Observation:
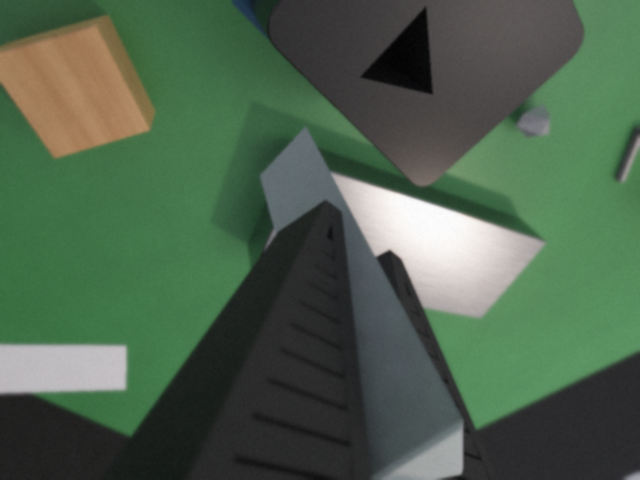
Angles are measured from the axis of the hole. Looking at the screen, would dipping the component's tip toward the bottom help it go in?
Yes
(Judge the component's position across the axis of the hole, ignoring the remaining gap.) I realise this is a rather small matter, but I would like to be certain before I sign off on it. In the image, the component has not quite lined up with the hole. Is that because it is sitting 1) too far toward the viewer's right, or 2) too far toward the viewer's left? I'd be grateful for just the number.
2
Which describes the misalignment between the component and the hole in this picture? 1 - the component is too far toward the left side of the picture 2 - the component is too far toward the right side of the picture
1
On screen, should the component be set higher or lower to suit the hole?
higher
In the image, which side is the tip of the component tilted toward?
Left
